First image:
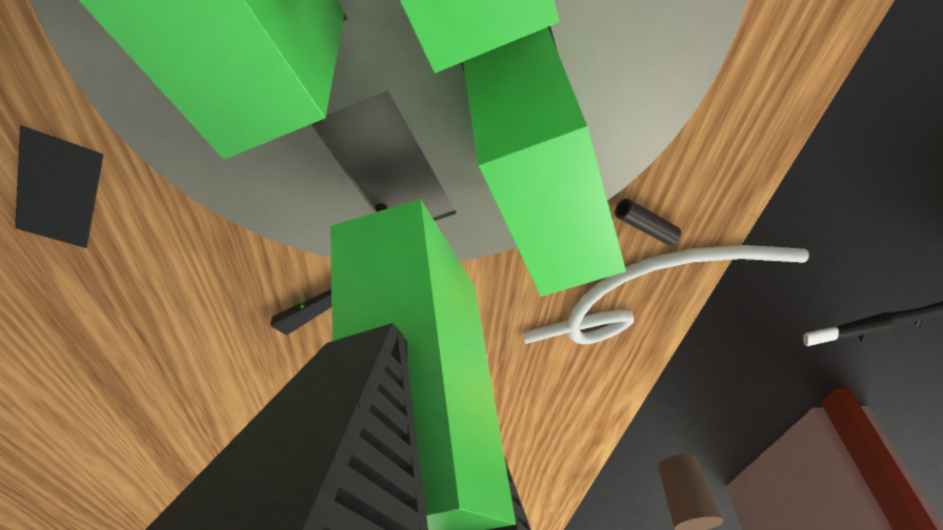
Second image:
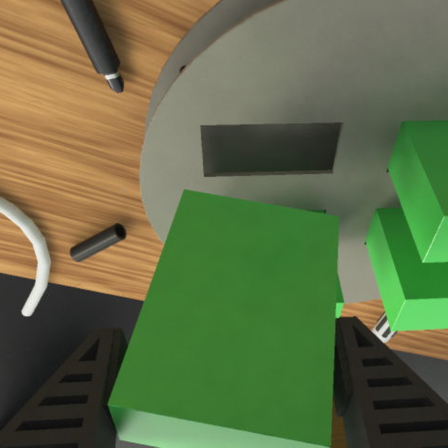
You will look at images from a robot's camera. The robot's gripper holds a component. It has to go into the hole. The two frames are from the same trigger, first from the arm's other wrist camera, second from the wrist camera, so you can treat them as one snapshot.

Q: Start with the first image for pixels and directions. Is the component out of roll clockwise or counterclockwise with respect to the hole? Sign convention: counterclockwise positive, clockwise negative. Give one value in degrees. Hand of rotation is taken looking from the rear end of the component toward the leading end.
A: -4
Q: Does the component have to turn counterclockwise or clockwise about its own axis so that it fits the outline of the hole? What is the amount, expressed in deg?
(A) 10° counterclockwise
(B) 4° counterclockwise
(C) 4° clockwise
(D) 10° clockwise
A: B
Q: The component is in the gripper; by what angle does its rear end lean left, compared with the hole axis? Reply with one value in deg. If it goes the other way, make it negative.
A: -5
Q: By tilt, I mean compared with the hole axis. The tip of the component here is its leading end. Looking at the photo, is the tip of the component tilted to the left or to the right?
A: To the left.
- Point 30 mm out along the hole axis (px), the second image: [278, 212]
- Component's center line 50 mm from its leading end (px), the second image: [229, 376]
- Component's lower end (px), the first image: [411, 259]
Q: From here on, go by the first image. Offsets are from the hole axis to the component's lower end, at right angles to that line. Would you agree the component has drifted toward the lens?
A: No
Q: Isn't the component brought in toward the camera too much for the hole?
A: No
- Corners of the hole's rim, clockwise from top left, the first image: [309, 122], [387, 90], [456, 213], [390, 236]
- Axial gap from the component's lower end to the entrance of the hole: 32 mm
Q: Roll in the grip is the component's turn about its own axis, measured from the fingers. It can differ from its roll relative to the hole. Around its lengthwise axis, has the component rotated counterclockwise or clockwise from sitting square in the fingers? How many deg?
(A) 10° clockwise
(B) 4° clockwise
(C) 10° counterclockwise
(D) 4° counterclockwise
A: B
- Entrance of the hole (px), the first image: [389, 171]
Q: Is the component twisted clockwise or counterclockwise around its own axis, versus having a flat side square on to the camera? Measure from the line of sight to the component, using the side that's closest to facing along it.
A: Counterclockwise
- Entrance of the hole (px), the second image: [270, 150]
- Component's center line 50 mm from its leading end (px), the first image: [431, 449]
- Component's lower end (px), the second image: [257, 226]
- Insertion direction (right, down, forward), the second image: [-0.07, -0.73, 0.68]
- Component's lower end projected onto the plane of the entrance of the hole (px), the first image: [410, 183]
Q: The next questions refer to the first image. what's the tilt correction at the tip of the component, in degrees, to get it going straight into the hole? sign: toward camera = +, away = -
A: -11°
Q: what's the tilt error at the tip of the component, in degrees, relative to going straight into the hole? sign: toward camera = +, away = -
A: +11°
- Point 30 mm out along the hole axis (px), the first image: [387, 242]
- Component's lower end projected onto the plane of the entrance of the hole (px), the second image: [251, 159]
